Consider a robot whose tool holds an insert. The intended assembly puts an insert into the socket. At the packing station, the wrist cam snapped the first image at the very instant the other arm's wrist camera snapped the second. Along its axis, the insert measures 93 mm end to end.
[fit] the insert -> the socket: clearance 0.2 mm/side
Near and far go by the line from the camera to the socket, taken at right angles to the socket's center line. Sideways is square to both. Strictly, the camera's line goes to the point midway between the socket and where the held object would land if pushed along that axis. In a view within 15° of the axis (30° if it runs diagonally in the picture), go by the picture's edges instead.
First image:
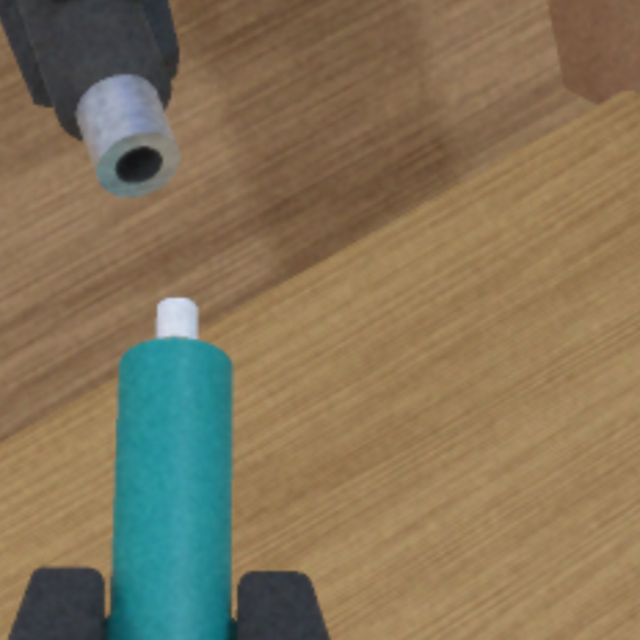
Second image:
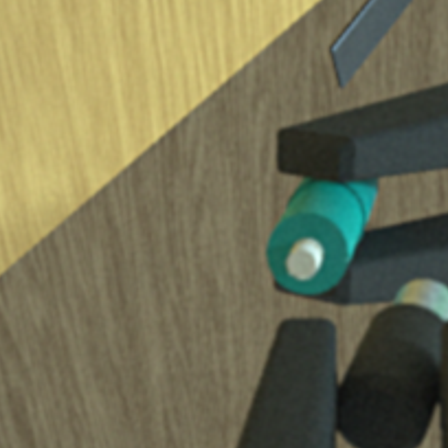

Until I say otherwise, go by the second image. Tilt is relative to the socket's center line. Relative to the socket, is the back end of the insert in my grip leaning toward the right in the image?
No
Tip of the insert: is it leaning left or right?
Right.
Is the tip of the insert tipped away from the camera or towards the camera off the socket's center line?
Towards
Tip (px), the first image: (177, 307)
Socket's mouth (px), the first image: (138, 165)
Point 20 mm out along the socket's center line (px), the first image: (205, 344)
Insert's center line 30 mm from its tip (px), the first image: (170, 624)
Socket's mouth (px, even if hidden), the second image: (426, 307)
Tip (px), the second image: (302, 263)
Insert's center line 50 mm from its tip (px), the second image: (337, 194)
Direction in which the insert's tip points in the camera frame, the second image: [-0.05, 0.22, -0.97]
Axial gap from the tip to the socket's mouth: 2.6 mm
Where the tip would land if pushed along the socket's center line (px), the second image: (295, 274)
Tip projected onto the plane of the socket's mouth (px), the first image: (169, 286)
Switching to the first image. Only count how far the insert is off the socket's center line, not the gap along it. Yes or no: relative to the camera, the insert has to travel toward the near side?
Yes
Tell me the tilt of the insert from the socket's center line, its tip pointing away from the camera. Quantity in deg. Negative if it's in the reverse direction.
-6.0
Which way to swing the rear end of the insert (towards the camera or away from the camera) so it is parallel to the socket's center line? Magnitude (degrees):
Towards, 6.0 deg
